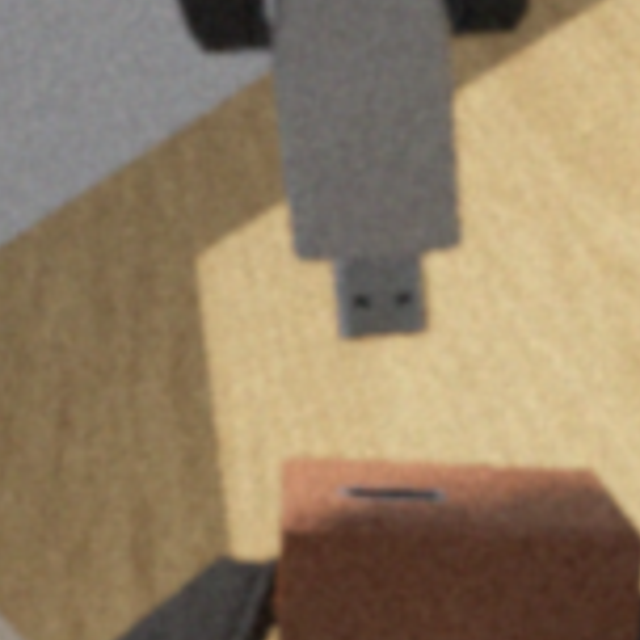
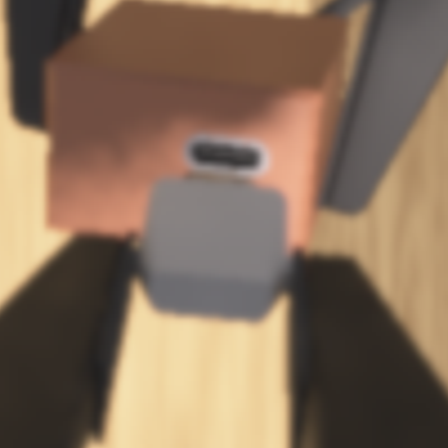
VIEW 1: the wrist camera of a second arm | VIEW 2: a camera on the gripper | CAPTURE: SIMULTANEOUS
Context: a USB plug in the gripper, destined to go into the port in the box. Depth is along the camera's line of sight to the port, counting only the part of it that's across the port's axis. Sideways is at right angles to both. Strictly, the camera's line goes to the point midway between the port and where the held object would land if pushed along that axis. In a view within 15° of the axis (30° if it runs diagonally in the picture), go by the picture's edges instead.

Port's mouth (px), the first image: (393, 493)
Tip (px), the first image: (385, 336)
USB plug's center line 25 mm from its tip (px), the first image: (359, 25)
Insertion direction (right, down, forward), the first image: [-0.07, 0.93, 0.37]
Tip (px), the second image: (220, 182)
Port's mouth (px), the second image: (226, 156)
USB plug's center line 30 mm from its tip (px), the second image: (210, 295)
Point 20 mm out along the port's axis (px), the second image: (195, 212)
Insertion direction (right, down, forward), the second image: [0.20, -0.39, 0.90]
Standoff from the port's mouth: 14.8 mm
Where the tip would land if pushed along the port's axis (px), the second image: (242, 142)
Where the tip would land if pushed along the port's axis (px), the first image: (375, 499)

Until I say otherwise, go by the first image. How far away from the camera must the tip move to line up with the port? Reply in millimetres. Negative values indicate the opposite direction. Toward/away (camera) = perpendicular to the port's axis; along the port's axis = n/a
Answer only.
2.0

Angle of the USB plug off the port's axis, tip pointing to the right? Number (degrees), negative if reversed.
8

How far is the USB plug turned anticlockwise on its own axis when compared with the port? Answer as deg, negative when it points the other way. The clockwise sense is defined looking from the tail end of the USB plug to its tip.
-1
